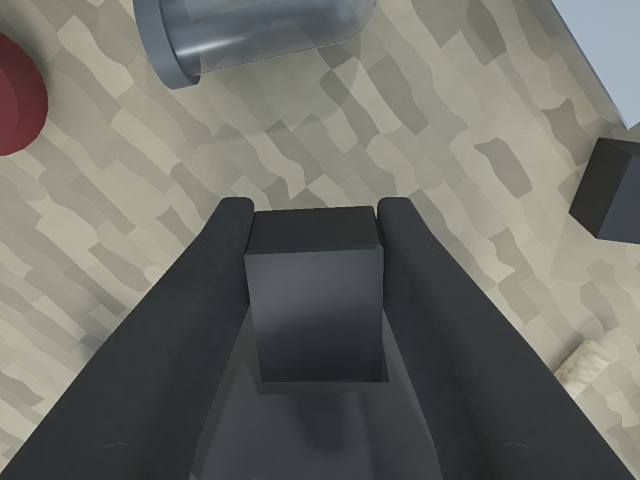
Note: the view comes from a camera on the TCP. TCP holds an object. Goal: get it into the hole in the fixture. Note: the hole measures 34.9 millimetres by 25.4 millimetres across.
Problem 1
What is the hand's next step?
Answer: Swing the object's tail end 3° right, pivoting on its leading end. Move the object 0.0031 m right and 0.0140 m to the far side. Then guide it straight in.
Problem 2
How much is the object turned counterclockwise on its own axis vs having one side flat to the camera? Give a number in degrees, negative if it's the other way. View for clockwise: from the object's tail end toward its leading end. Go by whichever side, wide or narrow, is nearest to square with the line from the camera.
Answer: -2
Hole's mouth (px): [331, 354]
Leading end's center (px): [321, 353]
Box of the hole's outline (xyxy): [274, 329, 389, 382]
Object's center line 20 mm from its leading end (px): [317, 296]
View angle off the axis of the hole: 49°
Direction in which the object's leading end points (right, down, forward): [0.05, 0.88, 0.47]
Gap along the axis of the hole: 0.0123 m
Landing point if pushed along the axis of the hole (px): [321, 385]
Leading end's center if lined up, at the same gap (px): [331, 323]
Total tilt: 3°
